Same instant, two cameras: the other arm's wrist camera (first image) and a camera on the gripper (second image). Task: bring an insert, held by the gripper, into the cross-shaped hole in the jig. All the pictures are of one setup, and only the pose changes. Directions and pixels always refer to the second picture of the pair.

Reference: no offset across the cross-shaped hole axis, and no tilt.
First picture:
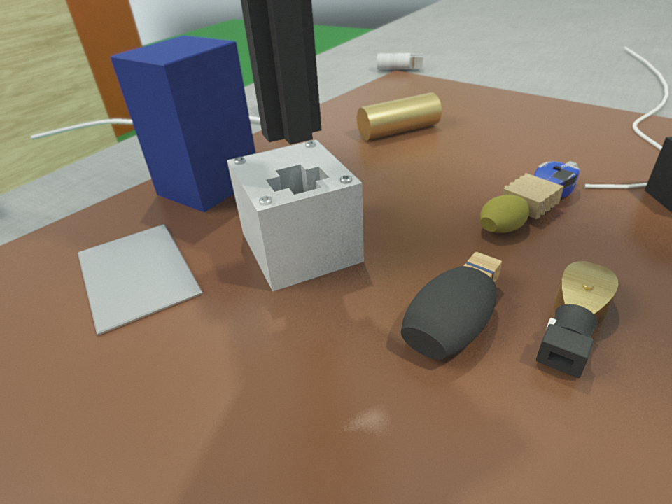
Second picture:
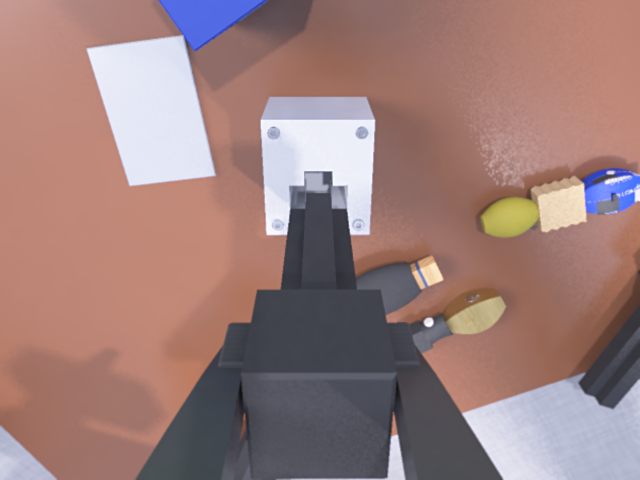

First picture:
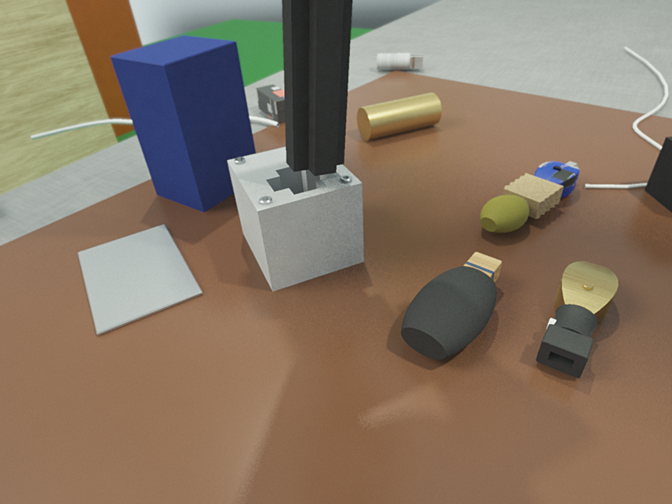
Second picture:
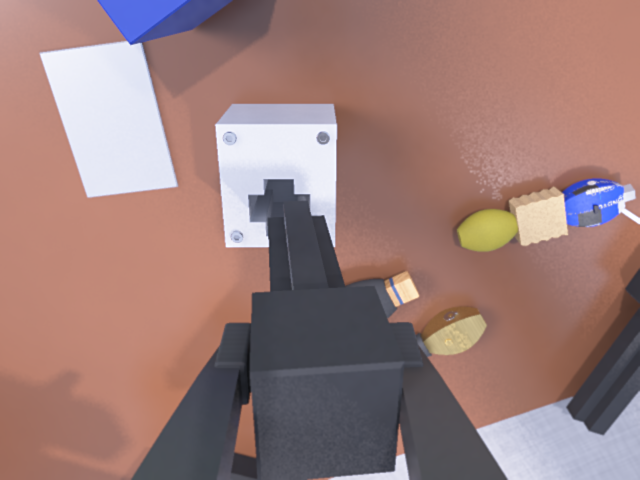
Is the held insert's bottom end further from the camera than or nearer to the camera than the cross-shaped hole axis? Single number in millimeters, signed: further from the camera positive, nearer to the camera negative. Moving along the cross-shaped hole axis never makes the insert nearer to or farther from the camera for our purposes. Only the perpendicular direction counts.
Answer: 4.3
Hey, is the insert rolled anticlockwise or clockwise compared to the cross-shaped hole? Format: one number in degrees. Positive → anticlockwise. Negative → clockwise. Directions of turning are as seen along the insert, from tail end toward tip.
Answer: 0
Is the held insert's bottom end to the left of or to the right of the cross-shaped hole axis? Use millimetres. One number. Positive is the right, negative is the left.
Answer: 8.3
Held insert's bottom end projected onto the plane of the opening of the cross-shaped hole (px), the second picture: [297, 219]
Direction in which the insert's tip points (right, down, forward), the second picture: [-0.10, -0.42, 0.90]
